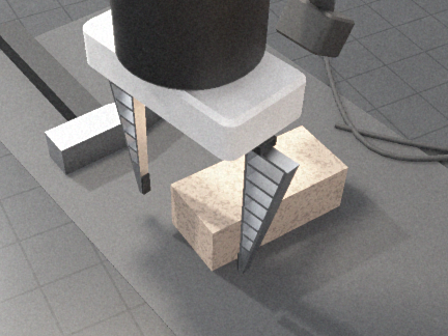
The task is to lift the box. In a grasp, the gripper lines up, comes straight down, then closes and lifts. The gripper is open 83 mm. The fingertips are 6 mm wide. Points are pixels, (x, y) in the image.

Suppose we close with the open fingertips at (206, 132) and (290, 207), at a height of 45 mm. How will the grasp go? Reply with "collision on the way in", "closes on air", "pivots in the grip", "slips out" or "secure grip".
closes on air
